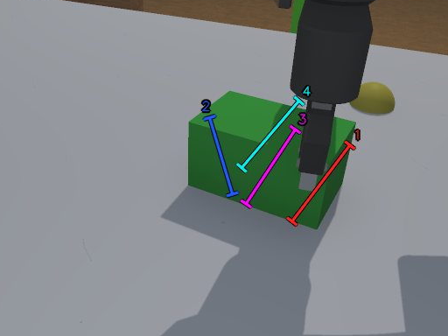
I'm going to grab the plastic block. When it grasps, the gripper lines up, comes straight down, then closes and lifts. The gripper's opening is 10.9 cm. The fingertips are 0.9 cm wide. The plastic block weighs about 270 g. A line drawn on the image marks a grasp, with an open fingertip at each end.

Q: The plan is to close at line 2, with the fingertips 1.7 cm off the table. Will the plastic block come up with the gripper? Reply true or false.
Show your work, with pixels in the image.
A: Open fingertips: (209, 117) and (232, 194)
Way in: clear.
The fingers overlap it by 3.4 cm from their tips.
They meet a corner or a slope.
That's too steep for friction to hold.
Answer: false
